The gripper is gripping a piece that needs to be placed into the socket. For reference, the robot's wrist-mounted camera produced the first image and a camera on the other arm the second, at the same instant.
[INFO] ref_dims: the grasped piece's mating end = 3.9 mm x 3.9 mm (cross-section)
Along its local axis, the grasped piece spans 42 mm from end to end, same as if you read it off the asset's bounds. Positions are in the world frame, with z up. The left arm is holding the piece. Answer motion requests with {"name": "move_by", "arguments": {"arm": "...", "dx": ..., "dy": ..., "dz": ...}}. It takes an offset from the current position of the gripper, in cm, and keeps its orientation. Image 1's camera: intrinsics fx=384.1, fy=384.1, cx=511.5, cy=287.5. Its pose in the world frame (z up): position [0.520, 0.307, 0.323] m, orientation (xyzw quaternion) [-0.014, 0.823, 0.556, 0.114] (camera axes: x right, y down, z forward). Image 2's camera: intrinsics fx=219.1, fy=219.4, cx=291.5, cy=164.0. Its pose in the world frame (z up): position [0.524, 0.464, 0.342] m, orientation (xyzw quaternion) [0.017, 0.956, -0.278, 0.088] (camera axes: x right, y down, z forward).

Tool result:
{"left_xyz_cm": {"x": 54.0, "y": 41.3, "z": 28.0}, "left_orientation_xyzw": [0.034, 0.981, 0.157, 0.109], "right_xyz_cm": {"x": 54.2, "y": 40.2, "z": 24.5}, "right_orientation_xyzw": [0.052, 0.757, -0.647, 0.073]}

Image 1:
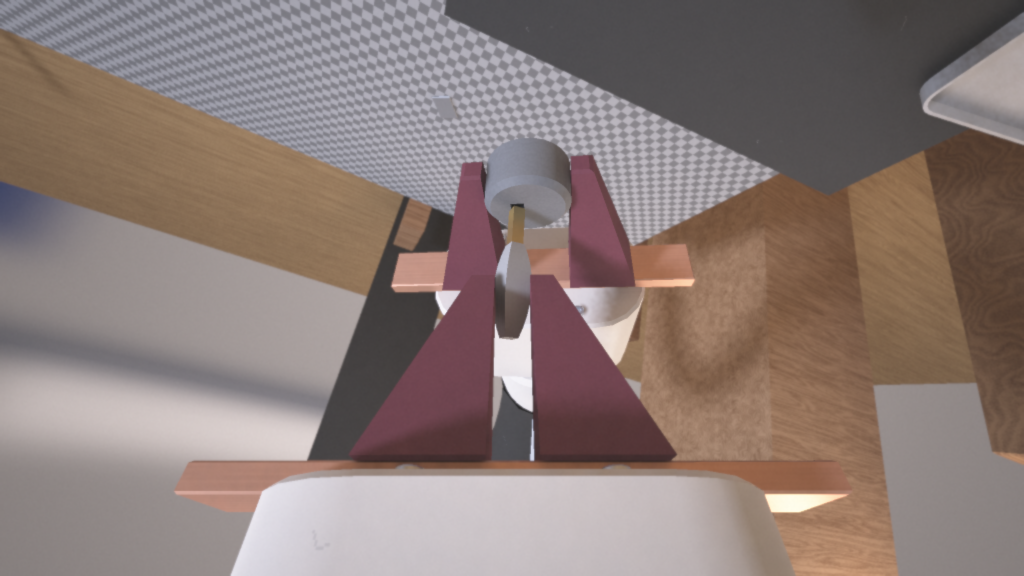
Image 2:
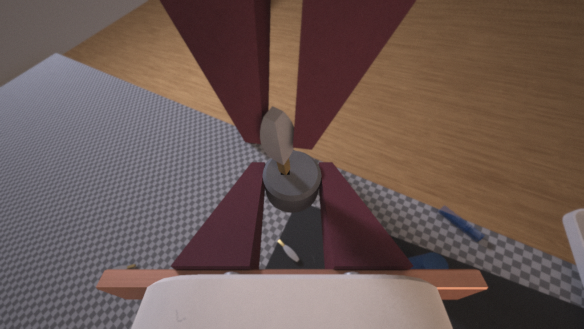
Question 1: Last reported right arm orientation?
[0.052, 0.757, -0.647, 0.073]
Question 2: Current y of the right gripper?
40.2
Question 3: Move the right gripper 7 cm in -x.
{"name": "move_by", "arguments": {"arm": "right", "dx": -7.0, "dy": 0.0, "dz": 0.0}}
